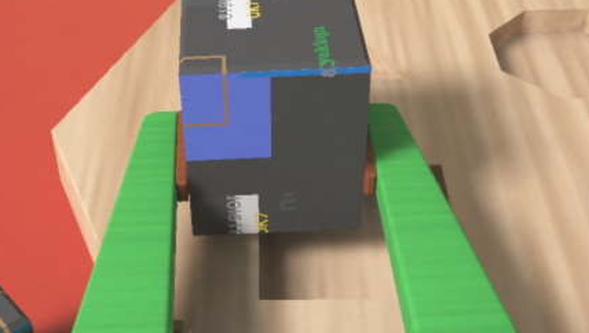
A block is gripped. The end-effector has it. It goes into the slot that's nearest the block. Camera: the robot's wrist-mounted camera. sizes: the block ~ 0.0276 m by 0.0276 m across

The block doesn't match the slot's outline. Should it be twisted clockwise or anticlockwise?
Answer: clockwise
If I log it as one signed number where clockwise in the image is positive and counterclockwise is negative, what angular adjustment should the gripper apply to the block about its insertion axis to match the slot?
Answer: 3°
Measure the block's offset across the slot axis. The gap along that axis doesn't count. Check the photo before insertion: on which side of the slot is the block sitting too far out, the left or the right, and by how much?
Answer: The left, 14.7 mm
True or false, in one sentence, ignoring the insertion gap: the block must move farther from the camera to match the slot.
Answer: False, it must not move farther from the camera.
